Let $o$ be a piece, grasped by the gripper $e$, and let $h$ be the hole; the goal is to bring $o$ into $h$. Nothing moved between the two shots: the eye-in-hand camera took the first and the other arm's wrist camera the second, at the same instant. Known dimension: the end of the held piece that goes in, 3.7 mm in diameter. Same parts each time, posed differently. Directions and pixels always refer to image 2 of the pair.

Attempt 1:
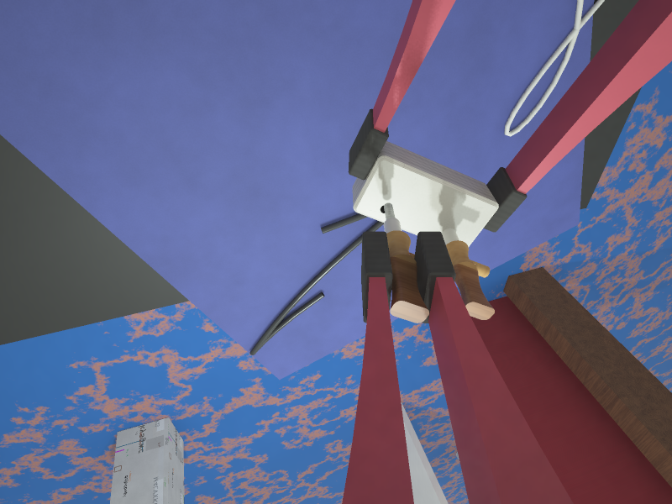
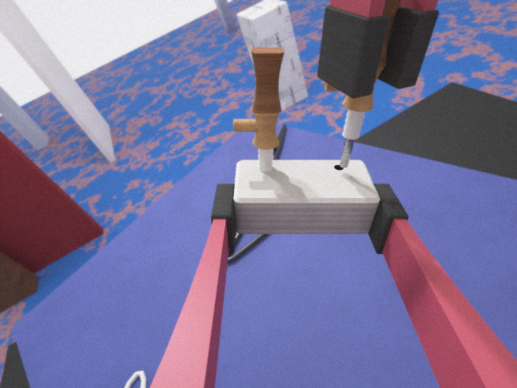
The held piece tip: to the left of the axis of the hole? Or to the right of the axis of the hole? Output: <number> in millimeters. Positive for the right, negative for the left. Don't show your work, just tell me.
1.8
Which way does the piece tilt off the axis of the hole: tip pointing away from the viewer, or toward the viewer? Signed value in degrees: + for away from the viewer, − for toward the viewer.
1
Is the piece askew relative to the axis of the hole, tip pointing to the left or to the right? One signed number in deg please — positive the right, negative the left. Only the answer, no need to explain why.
-1
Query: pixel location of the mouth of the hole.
(338, 167)
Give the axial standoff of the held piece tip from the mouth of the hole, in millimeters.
3.7

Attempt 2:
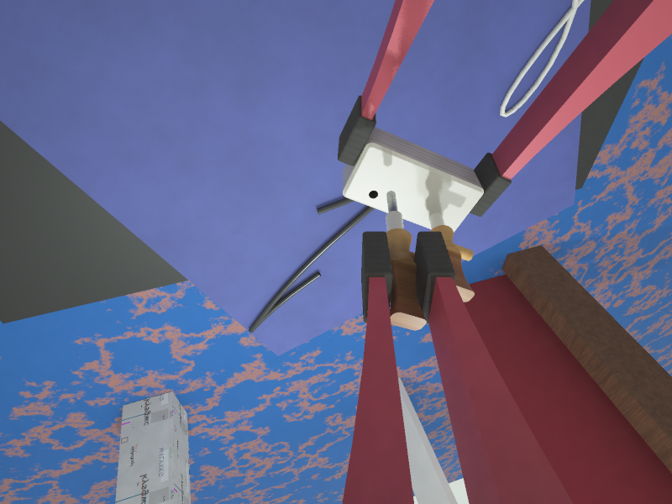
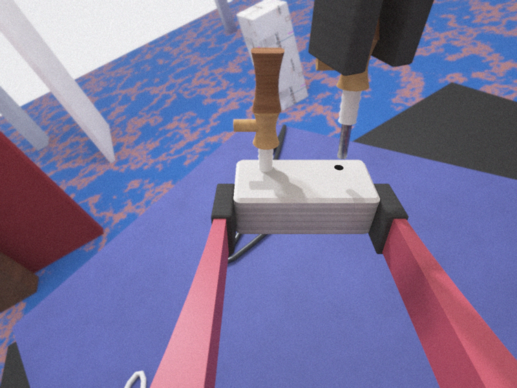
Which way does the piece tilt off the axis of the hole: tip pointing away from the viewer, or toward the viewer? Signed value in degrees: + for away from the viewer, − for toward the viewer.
-4
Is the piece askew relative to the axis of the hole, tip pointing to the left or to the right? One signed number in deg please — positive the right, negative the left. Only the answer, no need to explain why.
3
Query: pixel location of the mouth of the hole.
(338, 167)
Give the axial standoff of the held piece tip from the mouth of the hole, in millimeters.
11.8

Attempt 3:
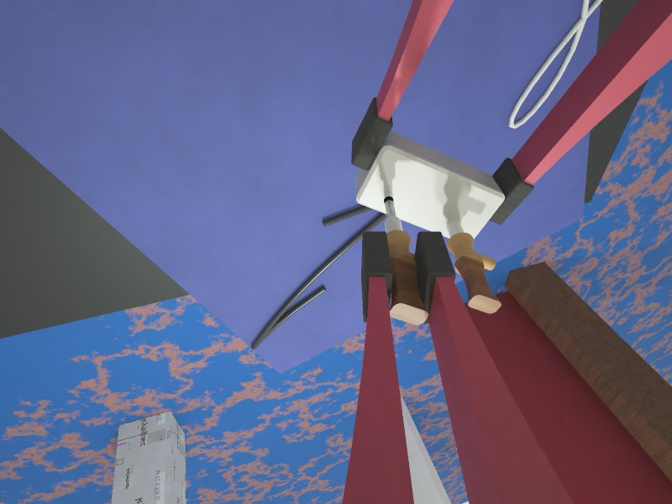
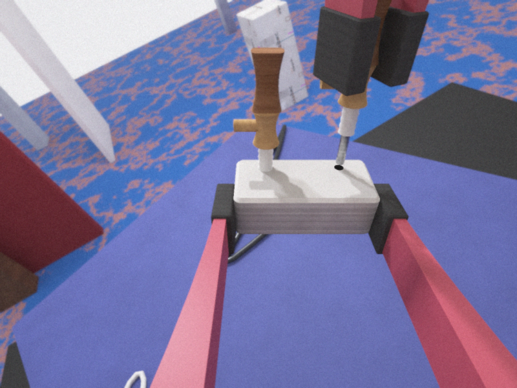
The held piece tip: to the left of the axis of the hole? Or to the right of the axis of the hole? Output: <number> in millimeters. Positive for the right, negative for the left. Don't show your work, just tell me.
0.0
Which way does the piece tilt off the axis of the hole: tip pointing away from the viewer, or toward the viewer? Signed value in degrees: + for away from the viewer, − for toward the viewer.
0
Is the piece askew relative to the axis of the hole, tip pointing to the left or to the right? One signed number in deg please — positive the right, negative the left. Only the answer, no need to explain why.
0
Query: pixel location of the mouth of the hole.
(338, 167)
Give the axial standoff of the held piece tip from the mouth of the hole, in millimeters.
2.6

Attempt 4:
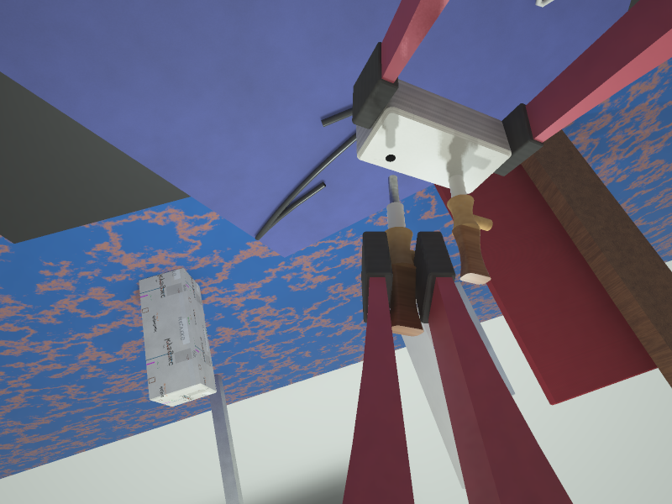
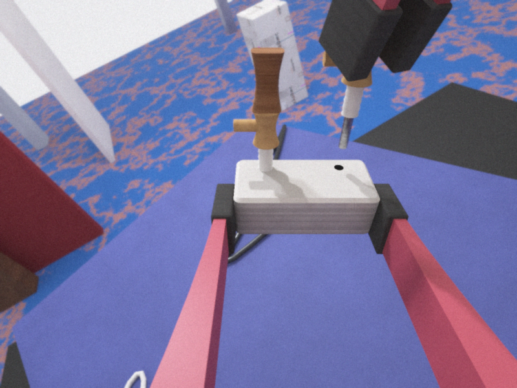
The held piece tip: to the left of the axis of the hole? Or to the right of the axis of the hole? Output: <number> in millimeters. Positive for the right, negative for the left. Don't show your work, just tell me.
-0.2
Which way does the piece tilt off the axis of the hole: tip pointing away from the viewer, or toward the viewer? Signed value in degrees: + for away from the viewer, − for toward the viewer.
0
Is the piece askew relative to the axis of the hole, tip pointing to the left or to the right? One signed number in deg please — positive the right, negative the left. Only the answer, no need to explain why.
0
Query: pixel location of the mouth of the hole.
(338, 167)
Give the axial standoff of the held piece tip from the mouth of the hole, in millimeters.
10.5

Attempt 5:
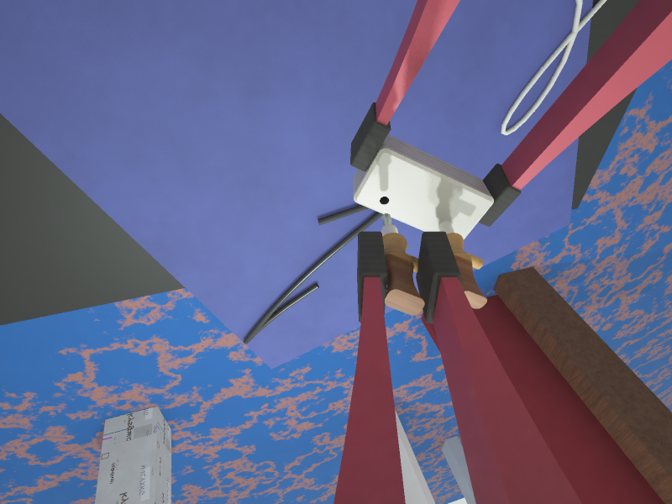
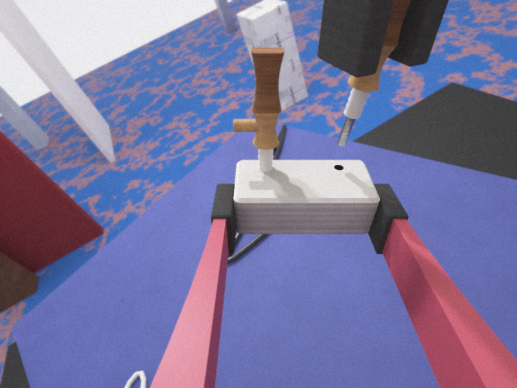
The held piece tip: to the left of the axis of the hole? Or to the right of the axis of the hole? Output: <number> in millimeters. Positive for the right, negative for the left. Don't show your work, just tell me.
-1.0
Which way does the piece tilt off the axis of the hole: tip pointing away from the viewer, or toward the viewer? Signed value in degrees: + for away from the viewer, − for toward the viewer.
7
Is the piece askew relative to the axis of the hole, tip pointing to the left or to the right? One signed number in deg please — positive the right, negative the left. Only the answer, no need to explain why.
-7
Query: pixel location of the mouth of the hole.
(338, 167)
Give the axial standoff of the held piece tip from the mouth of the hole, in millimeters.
11.1

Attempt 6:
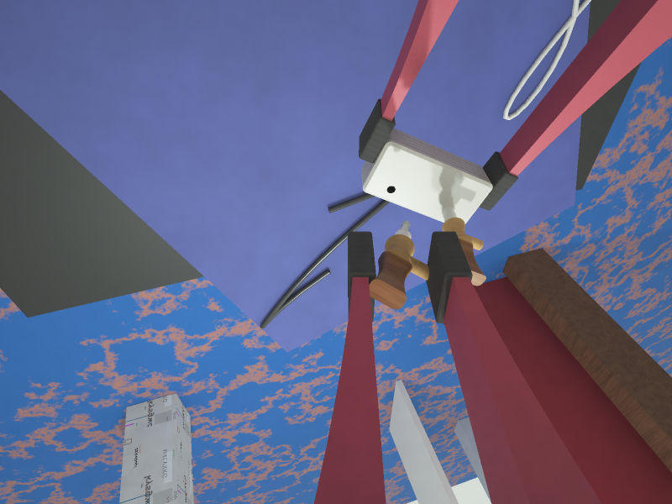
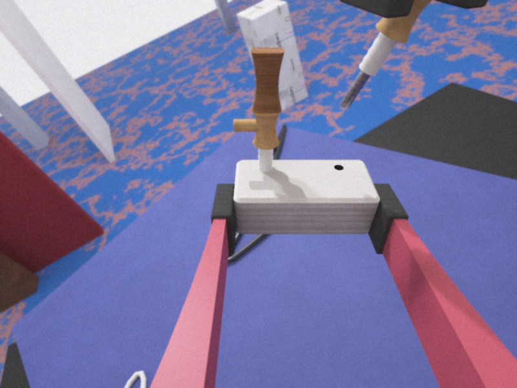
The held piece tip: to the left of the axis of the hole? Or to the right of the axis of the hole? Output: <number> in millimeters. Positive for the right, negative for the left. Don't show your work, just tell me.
-2.5
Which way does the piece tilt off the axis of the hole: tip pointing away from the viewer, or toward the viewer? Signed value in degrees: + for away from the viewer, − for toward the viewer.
4
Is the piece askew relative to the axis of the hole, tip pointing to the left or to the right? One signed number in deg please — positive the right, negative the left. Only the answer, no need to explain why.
-21
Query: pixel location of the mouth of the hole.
(338, 167)
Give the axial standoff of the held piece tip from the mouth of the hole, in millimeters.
29.4
